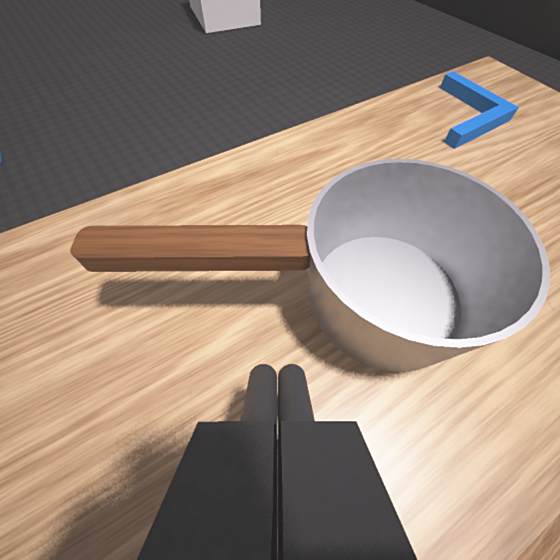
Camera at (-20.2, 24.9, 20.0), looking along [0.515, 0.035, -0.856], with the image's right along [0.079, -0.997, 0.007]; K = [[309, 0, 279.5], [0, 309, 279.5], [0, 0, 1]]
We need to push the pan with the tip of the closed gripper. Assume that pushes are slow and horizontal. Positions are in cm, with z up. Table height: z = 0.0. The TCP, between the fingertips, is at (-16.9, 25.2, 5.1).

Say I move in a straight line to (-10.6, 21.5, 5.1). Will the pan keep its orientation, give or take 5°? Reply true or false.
false

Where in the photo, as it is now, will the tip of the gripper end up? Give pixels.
(351, 274)

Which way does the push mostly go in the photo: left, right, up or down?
up

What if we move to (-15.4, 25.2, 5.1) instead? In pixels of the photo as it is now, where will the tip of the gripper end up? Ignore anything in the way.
(280, 352)

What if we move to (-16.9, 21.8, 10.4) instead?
(382, 355)

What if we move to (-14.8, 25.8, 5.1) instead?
(268, 339)

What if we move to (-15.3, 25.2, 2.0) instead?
(279, 367)
